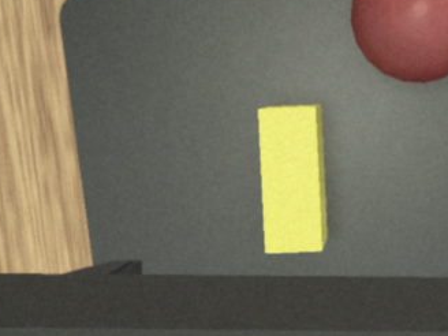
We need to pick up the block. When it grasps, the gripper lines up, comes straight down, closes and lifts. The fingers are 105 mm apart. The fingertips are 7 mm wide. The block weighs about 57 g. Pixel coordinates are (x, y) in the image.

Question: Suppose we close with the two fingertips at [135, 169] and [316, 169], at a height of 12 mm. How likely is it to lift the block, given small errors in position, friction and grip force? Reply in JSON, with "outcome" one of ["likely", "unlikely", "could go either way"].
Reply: {"outcome": "unlikely"}
